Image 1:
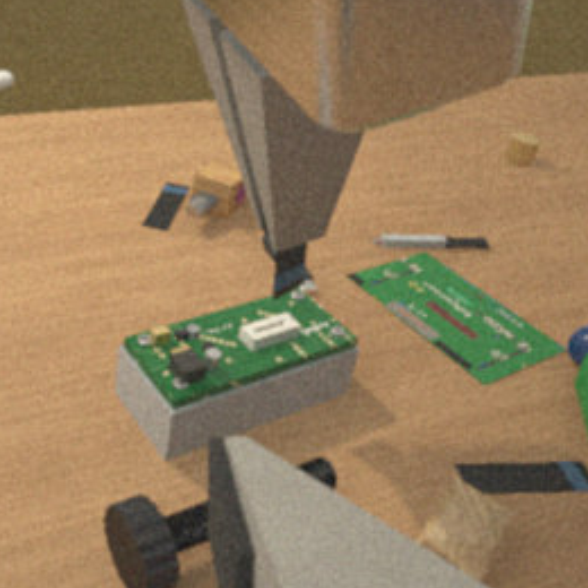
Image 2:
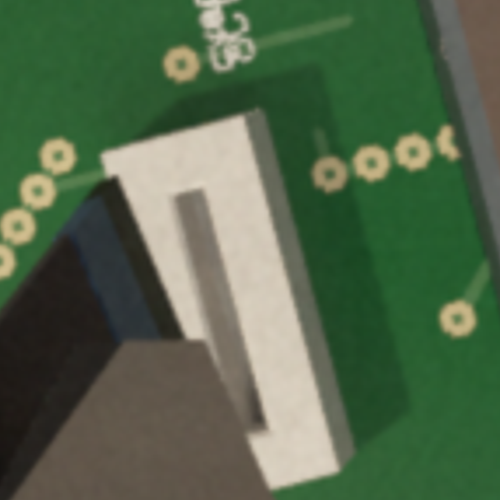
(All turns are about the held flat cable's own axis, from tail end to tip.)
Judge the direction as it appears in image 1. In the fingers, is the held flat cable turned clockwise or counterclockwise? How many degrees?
Counterclockwise, 18°
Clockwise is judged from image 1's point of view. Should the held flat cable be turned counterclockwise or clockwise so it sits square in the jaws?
Clockwise
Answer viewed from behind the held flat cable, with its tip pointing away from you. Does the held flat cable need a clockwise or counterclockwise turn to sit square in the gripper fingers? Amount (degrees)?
Clockwise, 18°
